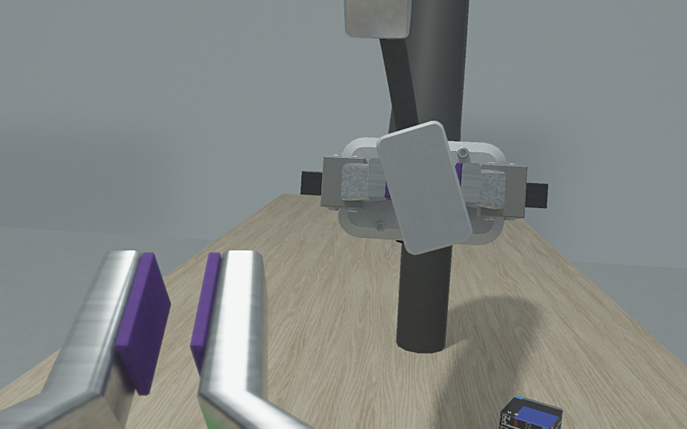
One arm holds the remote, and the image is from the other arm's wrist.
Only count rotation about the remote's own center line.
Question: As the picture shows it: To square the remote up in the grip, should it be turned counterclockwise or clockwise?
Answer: clockwise

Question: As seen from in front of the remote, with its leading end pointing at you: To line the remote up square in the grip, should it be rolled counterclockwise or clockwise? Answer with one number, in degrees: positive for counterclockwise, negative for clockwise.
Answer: -19.3
